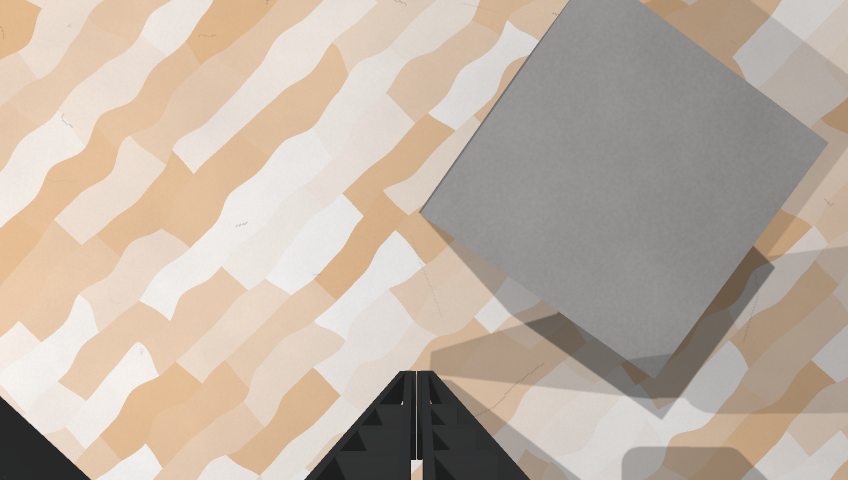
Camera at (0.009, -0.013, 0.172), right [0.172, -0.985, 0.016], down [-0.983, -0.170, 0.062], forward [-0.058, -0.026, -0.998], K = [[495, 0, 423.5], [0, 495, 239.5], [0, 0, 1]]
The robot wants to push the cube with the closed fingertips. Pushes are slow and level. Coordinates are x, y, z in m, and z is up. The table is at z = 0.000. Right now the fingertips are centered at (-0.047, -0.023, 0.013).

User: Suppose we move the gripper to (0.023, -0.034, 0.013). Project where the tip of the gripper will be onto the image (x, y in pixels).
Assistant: (486, 177)

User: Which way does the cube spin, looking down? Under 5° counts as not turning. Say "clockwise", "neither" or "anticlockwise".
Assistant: clockwise
